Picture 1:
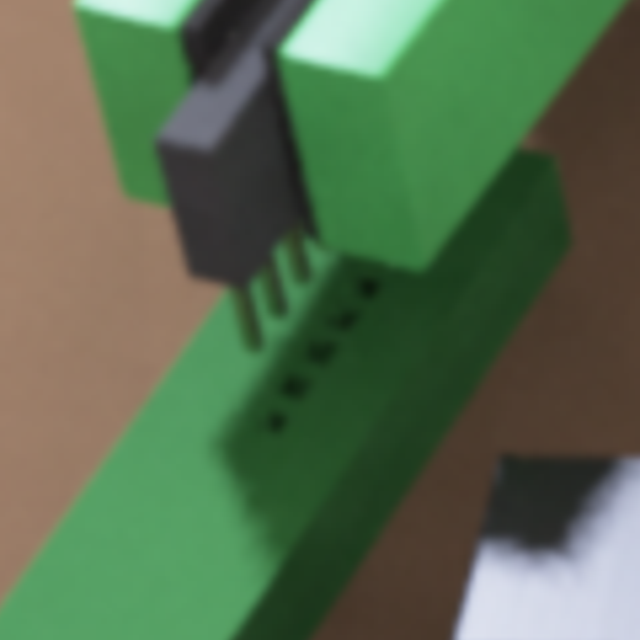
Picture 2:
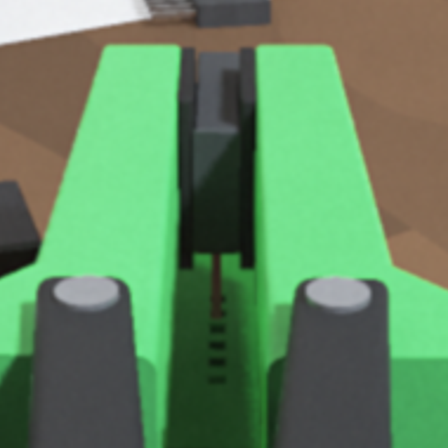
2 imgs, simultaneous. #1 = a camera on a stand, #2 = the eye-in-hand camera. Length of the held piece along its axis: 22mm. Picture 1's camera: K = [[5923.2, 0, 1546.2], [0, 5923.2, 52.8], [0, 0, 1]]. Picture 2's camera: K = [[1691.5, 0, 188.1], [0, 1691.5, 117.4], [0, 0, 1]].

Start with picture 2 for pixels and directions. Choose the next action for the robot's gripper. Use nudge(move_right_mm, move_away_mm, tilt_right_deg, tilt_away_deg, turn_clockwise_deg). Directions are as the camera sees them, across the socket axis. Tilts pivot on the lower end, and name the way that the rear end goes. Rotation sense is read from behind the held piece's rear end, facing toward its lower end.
nudge(0.1, 0.0, 0, 0, 0)
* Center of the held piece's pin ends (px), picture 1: (314, 263)
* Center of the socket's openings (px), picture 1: (331, 335)
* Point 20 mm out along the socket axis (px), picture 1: (283, 134)
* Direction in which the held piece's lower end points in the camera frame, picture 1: [0.03, 0.73, 0.68]
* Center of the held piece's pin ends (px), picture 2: (216, 276)
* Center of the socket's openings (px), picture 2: (217, 336)
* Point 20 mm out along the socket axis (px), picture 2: (217, 169)
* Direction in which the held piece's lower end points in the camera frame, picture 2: [0.00, 0.92, 0.38]
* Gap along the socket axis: 7.3 mm
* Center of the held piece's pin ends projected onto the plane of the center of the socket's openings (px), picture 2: (216, 336)
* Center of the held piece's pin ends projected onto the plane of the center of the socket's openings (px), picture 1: (331, 335)
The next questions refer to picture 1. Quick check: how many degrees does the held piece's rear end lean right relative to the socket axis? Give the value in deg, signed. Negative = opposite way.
0
